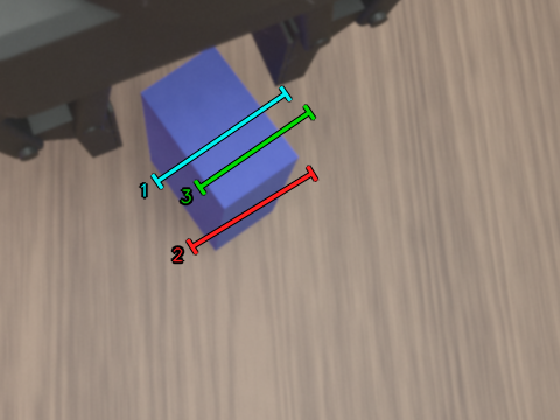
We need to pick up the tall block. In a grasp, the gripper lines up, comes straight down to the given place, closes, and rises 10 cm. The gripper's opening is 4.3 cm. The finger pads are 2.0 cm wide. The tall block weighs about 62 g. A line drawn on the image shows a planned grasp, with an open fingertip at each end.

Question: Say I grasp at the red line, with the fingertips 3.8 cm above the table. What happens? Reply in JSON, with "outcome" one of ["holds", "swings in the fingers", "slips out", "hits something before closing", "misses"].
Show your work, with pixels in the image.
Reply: Open fingertips: [192, 246] and [312, 173]
Way in: clear.
The fingers overlap it by 3.5 cm from their tips.
Width at the pads: 2.4 cm
Once gripped, the pads press on it head-on.
Weight: about 62 g
Center of mass: [214, 159], 1.7 cm horizontally from the middle of where it's gripped
The pads can hold that.
Answer: {"outcome": "holds"}
